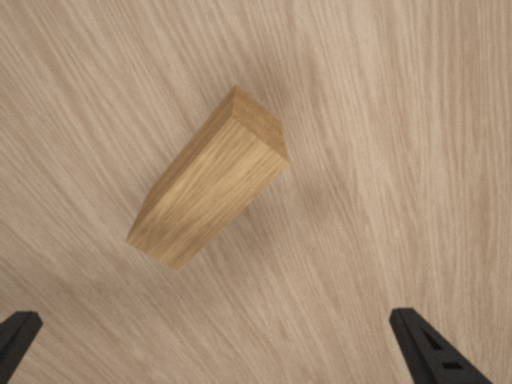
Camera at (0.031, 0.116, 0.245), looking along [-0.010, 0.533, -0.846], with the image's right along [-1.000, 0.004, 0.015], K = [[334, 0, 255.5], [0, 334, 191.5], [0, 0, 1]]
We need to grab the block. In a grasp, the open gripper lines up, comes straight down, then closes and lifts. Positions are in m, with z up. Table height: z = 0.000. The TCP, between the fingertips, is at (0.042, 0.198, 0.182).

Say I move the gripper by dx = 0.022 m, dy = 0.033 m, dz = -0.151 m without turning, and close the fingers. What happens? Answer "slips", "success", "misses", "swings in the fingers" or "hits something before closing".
success
